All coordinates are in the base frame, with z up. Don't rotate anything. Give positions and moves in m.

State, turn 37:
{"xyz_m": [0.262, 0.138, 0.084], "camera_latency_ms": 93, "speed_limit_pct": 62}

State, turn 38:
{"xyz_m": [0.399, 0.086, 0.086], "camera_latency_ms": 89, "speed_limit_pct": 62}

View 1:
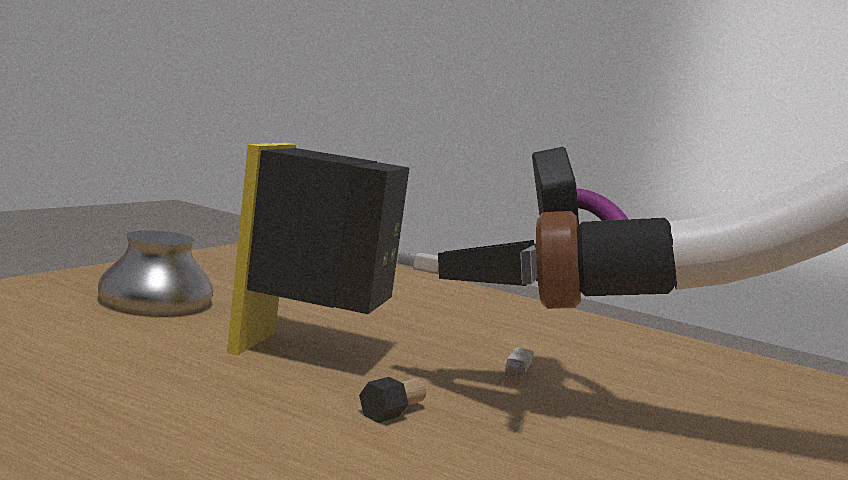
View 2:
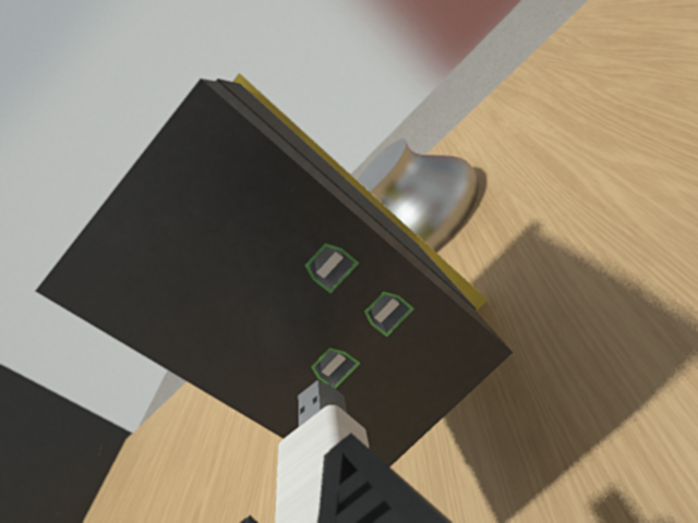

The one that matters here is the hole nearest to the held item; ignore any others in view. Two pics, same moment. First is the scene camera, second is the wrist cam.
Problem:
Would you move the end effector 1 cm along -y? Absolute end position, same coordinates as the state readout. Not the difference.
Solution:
[0.399, 0.076, 0.086]
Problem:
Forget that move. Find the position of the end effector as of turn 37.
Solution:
[0.262, 0.138, 0.084]
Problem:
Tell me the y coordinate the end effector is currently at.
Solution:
0.086
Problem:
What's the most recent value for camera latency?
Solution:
89 ms
